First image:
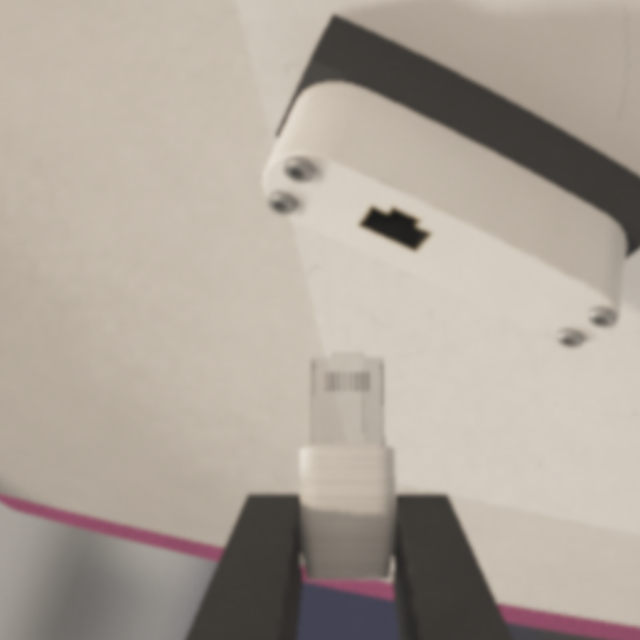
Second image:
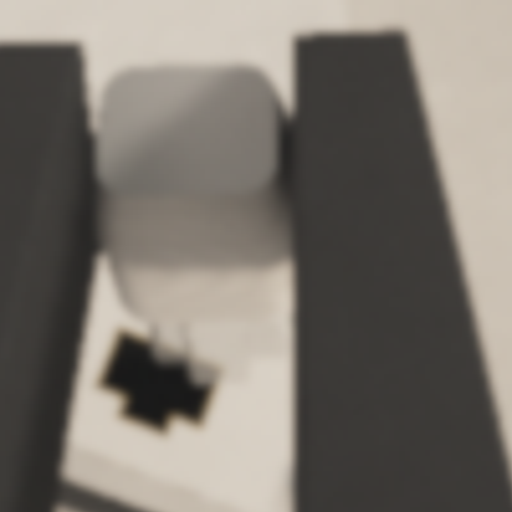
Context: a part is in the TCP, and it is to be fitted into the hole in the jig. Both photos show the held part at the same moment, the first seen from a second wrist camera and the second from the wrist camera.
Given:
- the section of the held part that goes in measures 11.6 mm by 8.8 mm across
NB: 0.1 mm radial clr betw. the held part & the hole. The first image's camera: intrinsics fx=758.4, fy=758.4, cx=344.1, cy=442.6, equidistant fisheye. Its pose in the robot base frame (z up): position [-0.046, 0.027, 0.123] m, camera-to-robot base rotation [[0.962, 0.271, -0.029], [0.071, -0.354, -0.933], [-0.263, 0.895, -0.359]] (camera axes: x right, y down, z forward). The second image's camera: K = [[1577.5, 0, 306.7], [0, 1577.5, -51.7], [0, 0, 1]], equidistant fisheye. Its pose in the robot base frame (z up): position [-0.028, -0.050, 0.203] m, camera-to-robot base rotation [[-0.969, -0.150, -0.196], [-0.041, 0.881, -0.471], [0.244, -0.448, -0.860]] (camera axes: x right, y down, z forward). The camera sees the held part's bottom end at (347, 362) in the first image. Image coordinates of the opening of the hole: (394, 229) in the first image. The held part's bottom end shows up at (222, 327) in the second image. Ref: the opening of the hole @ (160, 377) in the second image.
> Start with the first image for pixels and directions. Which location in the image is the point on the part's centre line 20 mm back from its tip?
(347, 481)
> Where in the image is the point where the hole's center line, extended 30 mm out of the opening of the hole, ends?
(353, 365)
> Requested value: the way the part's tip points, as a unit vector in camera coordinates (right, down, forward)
[0.00, -0.98, 0.21]
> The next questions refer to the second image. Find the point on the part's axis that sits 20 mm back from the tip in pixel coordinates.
(204, 227)
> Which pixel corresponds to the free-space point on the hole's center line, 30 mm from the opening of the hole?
(212, 312)
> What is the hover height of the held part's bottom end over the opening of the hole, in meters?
0.0305
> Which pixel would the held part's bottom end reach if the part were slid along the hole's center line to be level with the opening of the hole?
(167, 391)
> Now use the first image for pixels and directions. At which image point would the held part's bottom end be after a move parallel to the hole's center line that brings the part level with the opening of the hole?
(390, 223)
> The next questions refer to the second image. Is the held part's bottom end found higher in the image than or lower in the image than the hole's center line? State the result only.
lower
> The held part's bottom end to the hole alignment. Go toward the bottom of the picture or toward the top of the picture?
up
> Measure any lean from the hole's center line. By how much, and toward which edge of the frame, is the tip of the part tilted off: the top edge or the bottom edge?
10° toward the bottom edge
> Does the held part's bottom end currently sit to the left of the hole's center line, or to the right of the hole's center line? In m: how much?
0.0009 m right
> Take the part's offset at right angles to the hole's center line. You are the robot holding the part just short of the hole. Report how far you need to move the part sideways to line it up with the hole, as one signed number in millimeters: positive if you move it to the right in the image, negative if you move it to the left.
-0.9 mm
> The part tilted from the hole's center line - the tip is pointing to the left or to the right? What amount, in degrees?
15 degrees right
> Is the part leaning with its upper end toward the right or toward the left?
Its upper end is leaning toward the left.
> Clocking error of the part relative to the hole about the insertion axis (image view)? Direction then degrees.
CCW 19 deg
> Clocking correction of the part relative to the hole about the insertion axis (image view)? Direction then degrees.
CW 19 deg
